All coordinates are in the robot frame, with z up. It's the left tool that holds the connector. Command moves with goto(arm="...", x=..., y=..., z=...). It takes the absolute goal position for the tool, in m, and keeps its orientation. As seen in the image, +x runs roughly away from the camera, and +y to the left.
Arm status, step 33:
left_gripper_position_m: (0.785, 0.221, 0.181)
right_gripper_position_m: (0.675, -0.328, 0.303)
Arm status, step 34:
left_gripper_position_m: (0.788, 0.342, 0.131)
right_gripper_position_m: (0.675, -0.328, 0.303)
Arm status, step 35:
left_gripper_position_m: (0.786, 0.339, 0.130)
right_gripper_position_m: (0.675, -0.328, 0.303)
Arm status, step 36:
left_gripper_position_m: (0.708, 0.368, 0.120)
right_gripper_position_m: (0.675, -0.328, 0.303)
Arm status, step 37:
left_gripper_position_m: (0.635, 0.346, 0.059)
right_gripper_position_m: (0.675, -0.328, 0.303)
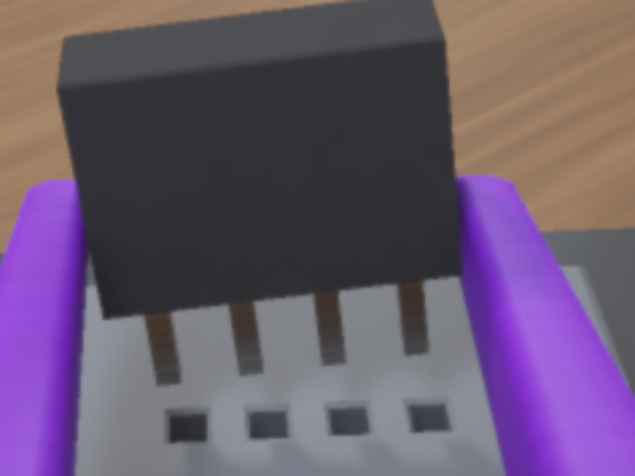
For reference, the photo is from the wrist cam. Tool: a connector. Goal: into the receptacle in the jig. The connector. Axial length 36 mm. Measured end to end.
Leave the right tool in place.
goto(arm="right", x=0.675, y=-0.328, z=0.303)
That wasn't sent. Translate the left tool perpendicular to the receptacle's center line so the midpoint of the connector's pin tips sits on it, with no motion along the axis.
goto(arm="left", x=0.635, y=0.344, z=0.059)
